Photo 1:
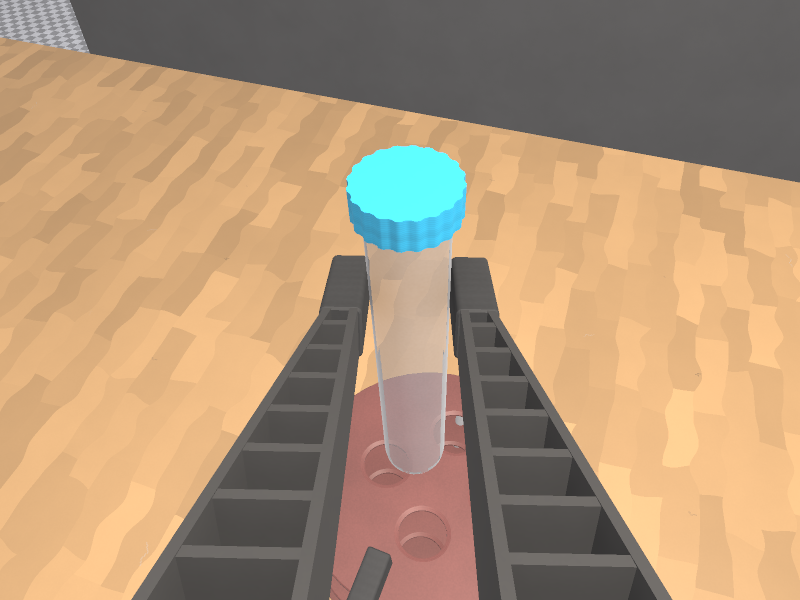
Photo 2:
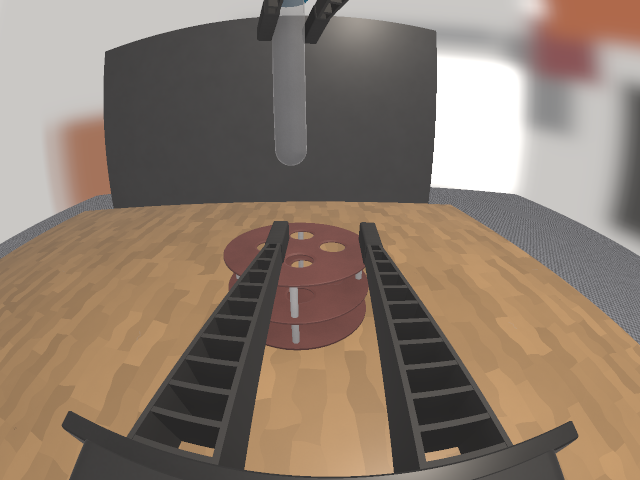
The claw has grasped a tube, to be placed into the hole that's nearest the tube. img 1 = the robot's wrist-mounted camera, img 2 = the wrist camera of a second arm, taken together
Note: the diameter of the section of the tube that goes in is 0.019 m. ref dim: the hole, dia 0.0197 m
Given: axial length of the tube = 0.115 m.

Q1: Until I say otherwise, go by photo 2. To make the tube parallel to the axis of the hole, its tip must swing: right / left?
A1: Left

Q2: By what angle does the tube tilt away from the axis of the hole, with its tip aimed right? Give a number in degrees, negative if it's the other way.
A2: 2

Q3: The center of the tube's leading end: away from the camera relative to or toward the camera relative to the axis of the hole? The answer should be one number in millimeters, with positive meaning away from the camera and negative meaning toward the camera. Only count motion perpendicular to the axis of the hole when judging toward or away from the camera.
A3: -1
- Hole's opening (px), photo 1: (422, 533)
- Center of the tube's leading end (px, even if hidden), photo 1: (414, 457)
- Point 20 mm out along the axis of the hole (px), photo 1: (424, 512)
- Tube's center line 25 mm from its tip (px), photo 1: (413, 418)
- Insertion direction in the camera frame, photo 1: [0.00, 0.66, 0.75]
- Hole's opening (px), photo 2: (299, 259)
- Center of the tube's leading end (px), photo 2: (291, 165)
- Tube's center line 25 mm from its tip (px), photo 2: (290, 124)
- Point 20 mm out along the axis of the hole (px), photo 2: (299, 232)
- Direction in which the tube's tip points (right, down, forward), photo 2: [0.02, 0.92, 0.39]
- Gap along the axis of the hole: 64 mm
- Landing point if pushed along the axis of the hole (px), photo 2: (293, 260)
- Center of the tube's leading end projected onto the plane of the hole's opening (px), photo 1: (412, 532)
